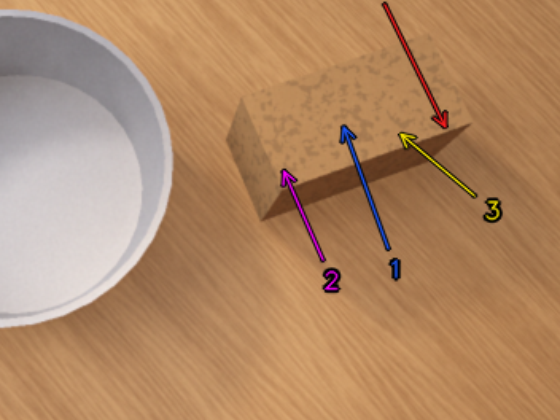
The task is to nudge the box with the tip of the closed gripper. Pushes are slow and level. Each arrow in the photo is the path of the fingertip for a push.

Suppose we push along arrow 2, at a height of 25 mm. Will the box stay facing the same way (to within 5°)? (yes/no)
no
